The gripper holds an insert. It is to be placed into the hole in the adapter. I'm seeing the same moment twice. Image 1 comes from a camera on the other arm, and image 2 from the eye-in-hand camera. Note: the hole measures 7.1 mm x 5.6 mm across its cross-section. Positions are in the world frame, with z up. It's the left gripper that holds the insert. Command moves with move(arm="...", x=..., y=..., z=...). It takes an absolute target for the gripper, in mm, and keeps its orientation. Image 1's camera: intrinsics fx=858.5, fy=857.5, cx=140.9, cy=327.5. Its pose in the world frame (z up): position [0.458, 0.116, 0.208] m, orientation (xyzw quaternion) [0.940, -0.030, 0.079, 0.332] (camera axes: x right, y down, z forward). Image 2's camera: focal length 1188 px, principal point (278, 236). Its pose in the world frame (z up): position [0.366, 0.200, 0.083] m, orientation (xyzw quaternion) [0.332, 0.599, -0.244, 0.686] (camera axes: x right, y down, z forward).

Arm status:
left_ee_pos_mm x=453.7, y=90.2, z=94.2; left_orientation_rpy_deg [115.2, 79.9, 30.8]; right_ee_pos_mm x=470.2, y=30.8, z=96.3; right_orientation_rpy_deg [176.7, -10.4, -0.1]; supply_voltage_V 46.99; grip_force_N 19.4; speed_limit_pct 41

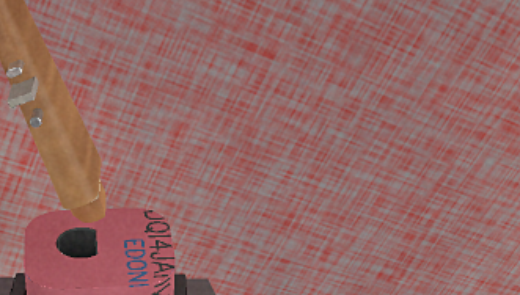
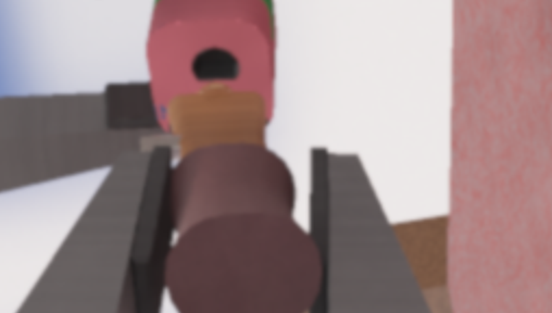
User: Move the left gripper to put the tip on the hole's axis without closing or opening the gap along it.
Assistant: move(arm="left", x=451.3, y=90.2, z=94.0)
